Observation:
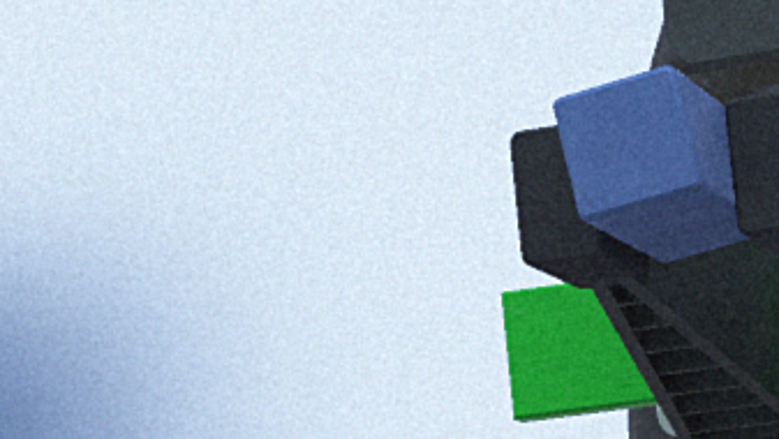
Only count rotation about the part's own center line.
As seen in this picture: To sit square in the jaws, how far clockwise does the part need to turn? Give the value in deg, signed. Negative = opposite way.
8
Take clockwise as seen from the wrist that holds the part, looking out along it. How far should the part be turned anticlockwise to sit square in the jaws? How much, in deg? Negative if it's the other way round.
8
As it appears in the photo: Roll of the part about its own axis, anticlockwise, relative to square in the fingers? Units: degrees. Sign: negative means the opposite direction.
8
